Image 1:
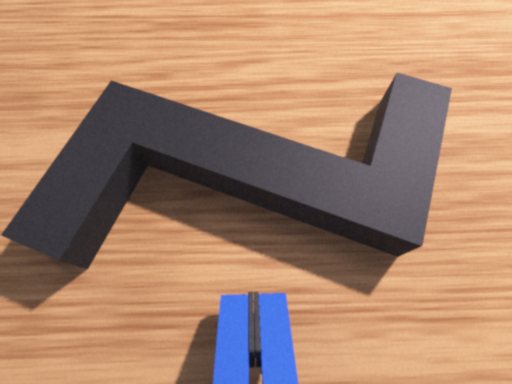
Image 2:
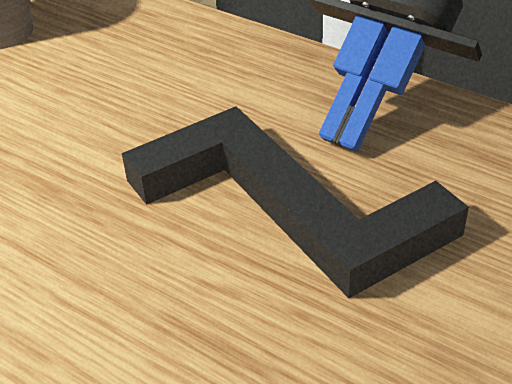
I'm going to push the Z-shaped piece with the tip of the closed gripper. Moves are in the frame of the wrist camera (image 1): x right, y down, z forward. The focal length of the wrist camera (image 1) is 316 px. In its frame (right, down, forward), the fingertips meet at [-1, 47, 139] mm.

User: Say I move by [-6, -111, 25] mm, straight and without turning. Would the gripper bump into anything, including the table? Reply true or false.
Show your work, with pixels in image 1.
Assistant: Path of the gripper's tip: [253, 299] to [241, 69]
Height above the table: 8 mm to 26 mm
After 42 mm, a finger hits the Z-shaped piece at [278, 197].
Answer: true
